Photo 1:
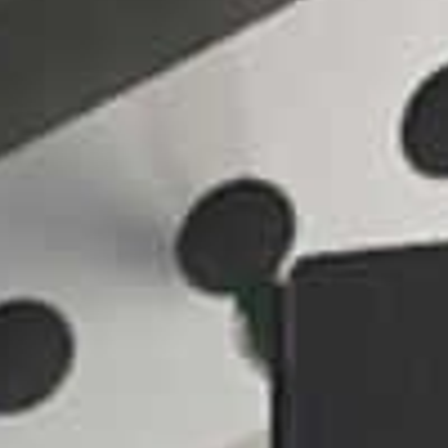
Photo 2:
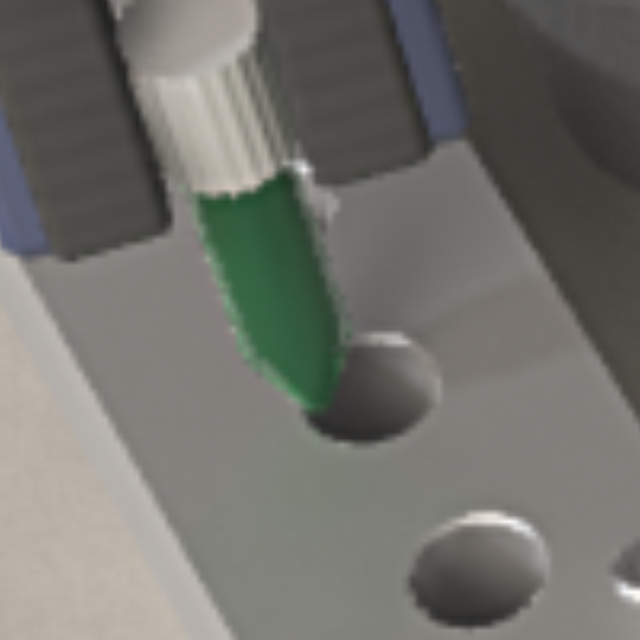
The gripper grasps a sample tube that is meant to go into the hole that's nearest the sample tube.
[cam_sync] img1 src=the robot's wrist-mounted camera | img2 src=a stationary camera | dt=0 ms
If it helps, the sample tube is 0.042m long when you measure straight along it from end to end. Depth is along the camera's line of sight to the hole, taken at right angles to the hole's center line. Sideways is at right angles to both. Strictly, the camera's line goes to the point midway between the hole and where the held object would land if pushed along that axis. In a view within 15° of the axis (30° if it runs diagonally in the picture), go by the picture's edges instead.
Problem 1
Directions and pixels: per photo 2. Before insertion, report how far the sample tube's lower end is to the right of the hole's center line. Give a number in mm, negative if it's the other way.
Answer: -4
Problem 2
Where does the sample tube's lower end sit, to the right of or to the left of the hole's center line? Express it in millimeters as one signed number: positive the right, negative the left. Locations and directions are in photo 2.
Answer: -4
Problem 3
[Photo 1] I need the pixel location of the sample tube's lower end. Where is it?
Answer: x=243, y=280
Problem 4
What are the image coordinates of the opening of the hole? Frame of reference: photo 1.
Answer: x=236, y=238
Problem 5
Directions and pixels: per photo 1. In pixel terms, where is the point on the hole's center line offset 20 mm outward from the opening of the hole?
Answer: x=344, y=345
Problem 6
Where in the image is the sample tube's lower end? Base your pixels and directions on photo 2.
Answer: x=318, y=401
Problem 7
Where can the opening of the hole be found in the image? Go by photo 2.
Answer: x=369, y=389
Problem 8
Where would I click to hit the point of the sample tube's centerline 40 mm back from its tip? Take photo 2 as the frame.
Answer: x=195, y=46
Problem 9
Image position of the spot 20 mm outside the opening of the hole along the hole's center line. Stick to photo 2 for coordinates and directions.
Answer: x=314, y=214
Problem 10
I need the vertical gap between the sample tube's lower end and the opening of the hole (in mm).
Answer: 0 mm
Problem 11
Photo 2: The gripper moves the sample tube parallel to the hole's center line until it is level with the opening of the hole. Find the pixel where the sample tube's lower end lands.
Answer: x=319, y=403
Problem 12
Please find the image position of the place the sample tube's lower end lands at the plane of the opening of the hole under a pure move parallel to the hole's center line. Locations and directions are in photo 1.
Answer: x=242, y=279
